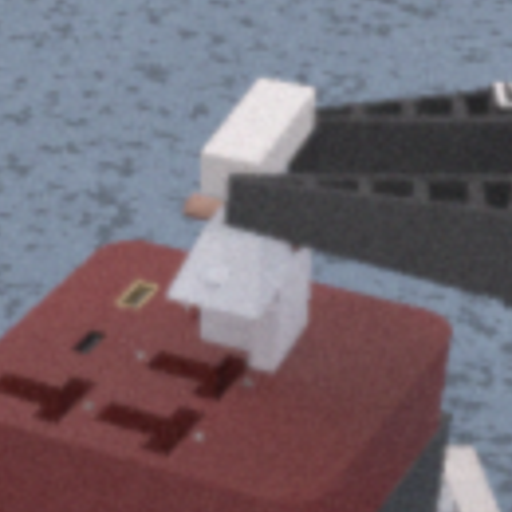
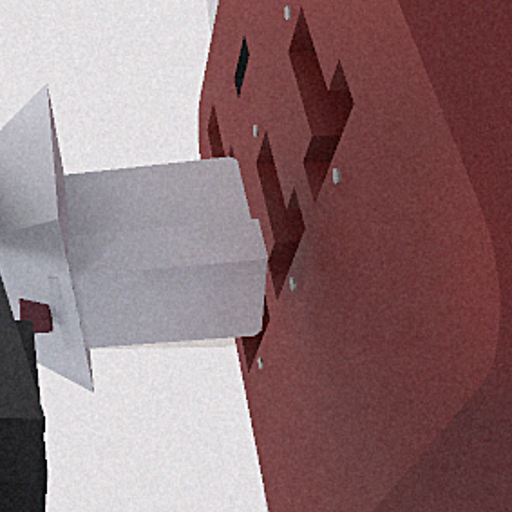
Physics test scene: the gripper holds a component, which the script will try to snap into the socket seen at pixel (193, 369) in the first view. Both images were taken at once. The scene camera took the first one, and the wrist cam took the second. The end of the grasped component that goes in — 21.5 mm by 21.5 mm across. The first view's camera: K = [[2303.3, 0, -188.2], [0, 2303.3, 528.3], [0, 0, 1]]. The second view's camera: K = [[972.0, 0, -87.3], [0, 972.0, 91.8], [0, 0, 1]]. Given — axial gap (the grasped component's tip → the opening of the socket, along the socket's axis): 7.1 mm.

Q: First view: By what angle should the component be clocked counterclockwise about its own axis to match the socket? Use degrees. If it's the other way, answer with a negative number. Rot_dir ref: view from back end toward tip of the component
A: -2
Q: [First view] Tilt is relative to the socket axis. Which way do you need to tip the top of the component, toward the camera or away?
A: away
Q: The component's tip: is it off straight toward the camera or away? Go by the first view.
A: Away, by 6°.
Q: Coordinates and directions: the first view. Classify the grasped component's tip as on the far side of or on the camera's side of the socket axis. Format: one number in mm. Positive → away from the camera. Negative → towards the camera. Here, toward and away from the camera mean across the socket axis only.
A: 4
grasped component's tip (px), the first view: [248, 339]
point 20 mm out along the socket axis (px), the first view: [199, 297]
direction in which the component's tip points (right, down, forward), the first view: [0.08, 0.77, 0.64]
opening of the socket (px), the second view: [274, 204]
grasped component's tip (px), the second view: [249, 233]
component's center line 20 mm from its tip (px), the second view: [110, 246]
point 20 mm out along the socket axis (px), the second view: [146, 208]
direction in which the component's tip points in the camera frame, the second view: [0.97, -0.12, -0.19]
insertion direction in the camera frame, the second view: [0.99, -0.05, -0.10]
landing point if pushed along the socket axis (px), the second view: [300, 231]
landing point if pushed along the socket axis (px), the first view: [246, 364]
